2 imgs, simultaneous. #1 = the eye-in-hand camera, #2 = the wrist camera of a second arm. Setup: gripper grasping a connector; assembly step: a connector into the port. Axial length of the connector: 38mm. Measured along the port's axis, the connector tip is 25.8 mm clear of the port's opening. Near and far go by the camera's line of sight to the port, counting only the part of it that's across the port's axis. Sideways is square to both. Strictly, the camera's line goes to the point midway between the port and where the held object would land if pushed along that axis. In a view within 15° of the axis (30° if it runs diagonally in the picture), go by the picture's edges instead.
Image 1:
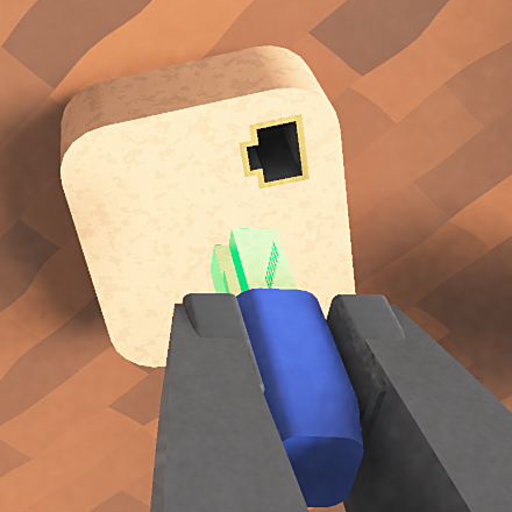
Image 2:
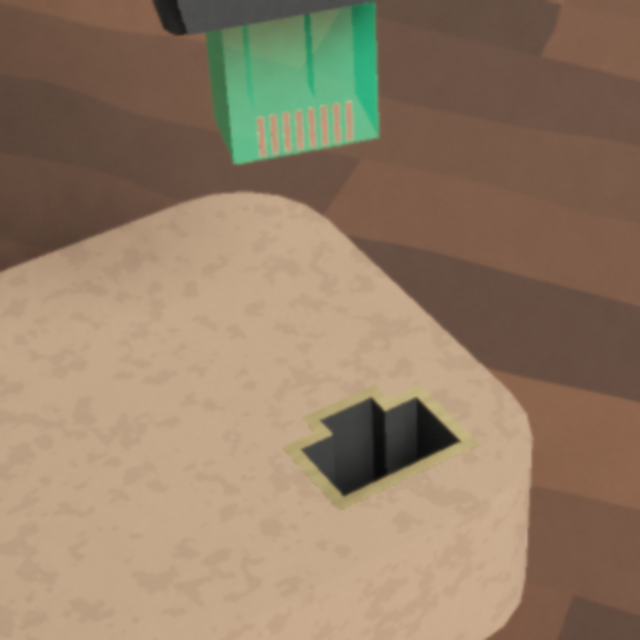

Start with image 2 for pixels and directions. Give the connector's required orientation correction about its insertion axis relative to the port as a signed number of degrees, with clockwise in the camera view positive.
-16.1°

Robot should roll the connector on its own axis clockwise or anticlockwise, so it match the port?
anticlockwise

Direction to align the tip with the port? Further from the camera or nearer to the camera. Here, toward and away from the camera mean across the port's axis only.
nearer

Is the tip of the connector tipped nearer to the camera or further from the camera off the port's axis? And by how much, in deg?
0.0°
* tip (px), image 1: (247, 257)
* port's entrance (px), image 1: (279, 152)
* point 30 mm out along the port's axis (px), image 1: (326, 260)
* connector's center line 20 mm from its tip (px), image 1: (276, 354)
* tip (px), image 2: (295, 130)
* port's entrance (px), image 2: (381, 445)
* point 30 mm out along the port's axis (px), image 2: (372, 151)
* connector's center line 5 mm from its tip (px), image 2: (292, 74)
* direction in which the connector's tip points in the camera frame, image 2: [-0.01, 0.69, 0.72]
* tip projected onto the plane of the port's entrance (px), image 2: (311, 376)
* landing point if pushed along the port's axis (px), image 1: (219, 165)
